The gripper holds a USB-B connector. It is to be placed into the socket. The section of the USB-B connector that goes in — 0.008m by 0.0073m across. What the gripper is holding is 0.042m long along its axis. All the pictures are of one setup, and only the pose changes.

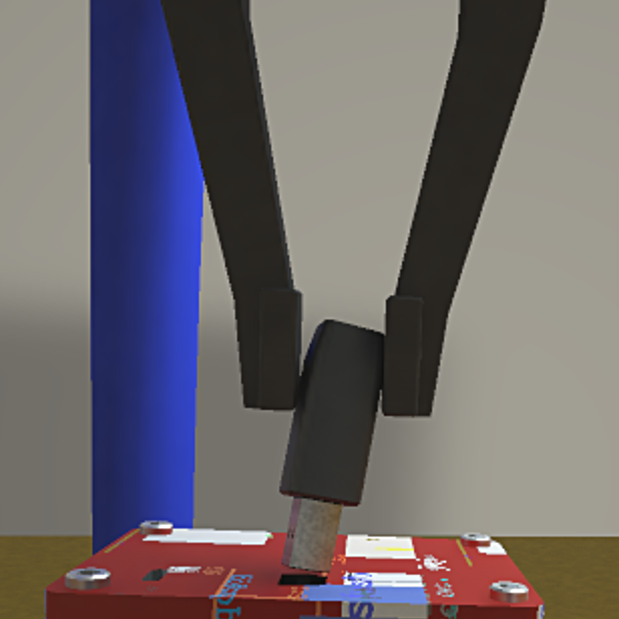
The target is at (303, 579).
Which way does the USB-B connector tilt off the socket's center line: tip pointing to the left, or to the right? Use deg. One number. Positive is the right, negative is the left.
-8
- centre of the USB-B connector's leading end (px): (305, 569)
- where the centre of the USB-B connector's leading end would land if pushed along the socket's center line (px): (305, 576)
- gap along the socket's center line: 1.3 mm

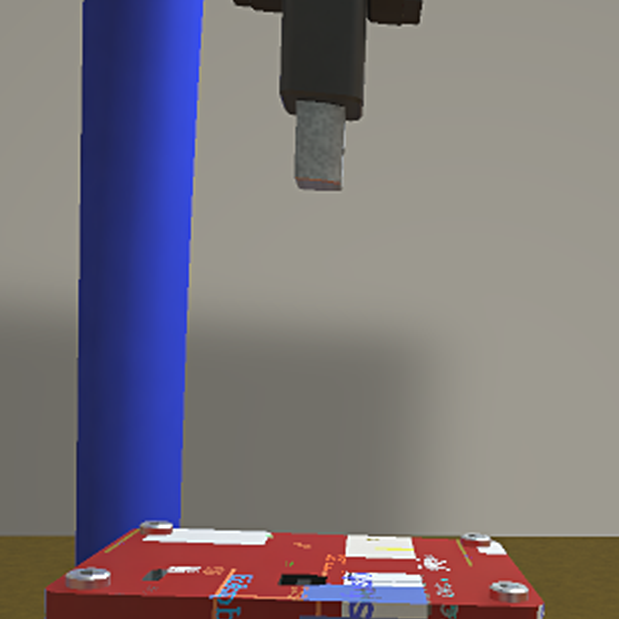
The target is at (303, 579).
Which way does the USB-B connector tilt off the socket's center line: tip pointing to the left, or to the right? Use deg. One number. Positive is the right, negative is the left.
0
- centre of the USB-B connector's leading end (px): (319, 186)
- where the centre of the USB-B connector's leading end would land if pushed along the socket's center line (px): (303, 579)
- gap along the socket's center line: 64.7 mm

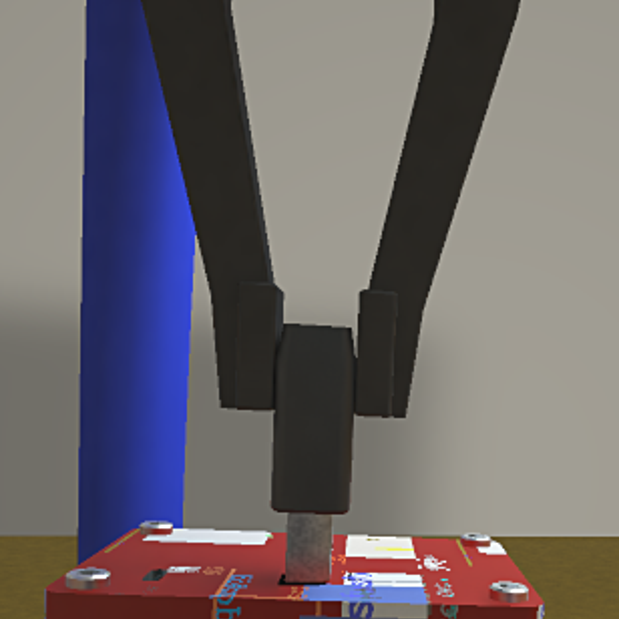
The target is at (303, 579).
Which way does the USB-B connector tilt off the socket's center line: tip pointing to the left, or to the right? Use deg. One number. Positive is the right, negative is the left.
0
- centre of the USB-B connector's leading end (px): (308, 577)
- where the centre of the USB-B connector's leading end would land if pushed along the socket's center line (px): (308, 578)
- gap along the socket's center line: 0.2 mm

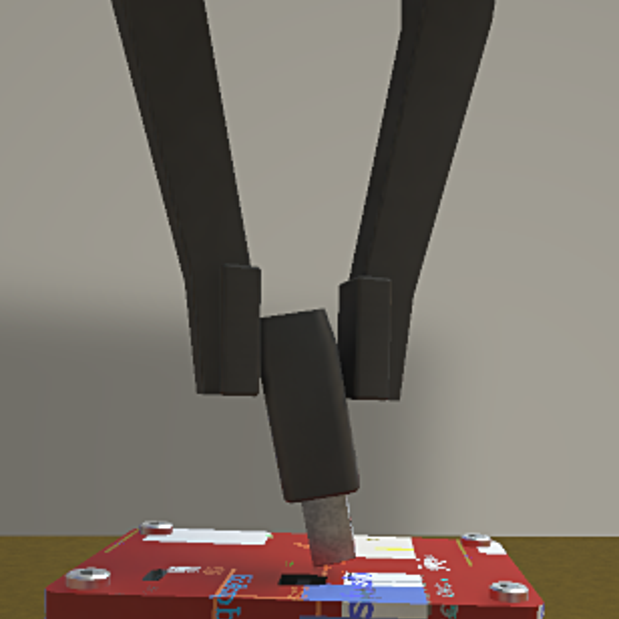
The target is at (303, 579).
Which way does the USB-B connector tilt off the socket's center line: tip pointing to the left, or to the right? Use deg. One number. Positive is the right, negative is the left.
12
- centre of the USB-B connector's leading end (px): (335, 557)
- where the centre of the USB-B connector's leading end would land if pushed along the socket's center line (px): (334, 575)
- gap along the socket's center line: 3.1 mm

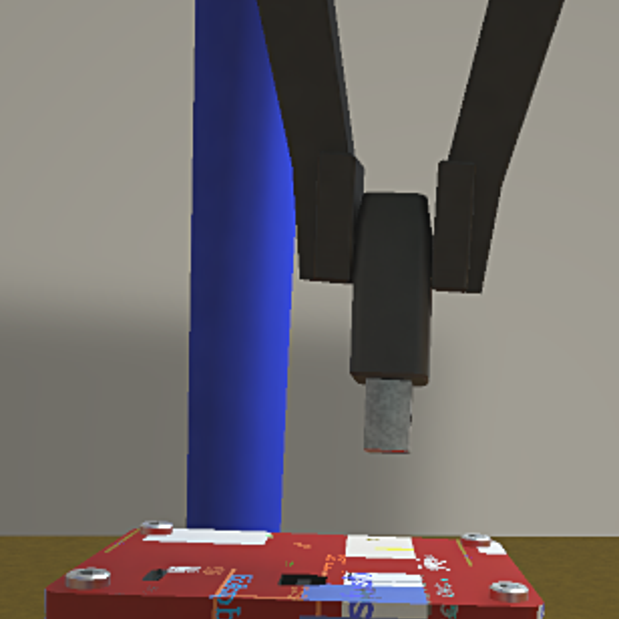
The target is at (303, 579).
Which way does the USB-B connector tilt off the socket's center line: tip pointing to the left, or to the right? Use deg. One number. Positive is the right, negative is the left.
1
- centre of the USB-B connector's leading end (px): (387, 452)
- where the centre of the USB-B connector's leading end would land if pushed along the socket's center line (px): (381, 582)
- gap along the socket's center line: 22.3 mm

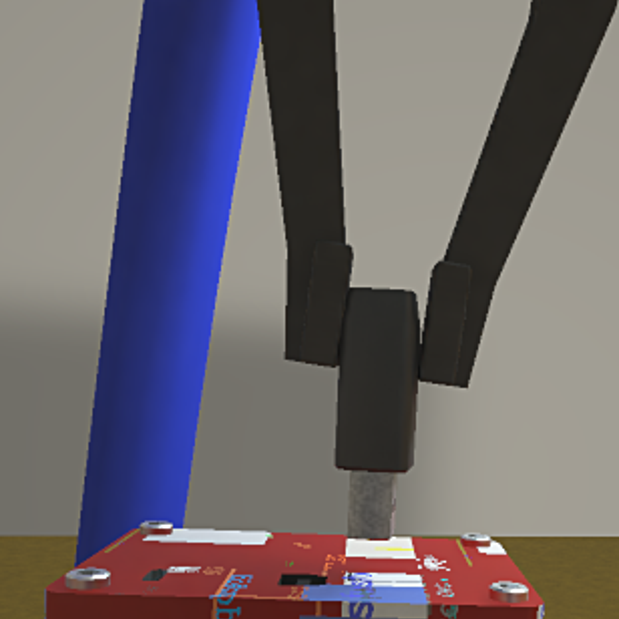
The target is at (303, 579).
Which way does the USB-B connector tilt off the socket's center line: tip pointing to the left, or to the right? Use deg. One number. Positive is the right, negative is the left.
0
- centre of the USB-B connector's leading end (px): (371, 536)
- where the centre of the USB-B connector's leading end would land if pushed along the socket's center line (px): (369, 575)
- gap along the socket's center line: 7.0 mm

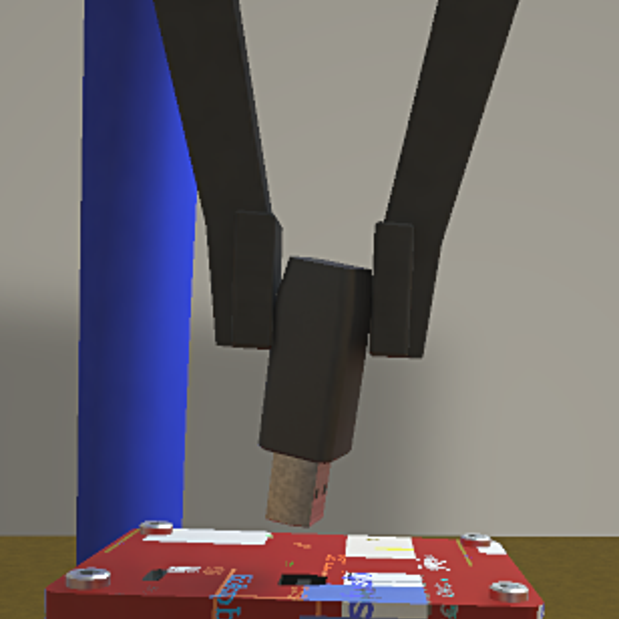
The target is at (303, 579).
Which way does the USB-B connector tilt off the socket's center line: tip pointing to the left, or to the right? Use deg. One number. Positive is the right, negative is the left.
-5
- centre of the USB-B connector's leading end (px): (295, 518)
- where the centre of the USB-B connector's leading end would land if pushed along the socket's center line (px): (293, 579)
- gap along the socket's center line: 10.4 mm

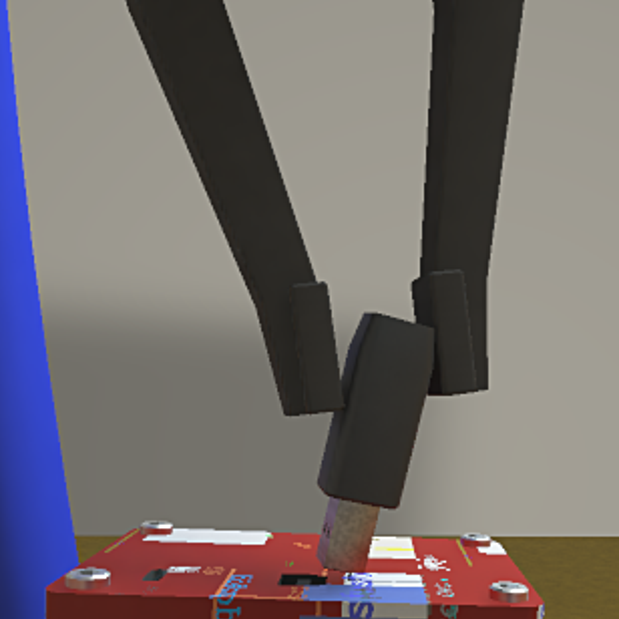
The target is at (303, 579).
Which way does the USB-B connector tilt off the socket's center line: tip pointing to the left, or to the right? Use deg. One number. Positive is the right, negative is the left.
-11
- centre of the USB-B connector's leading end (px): (340, 566)
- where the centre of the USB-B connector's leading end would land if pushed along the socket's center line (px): (339, 581)
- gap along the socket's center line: 2.6 mm
